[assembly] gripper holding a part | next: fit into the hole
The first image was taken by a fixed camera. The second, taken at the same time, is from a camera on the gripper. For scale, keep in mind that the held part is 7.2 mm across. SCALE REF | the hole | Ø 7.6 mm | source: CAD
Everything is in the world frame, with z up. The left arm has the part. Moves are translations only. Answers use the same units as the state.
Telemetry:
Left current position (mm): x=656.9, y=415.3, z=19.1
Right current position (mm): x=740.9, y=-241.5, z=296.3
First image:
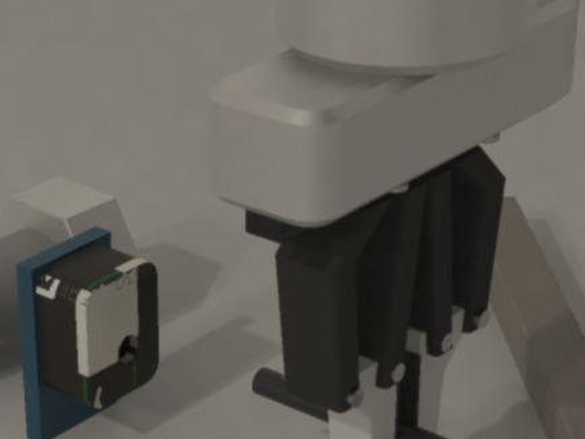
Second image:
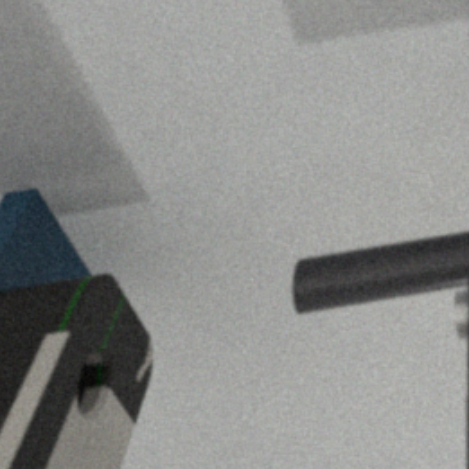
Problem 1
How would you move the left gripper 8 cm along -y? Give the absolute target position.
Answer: x=656.9, y=335.3, z=19.1
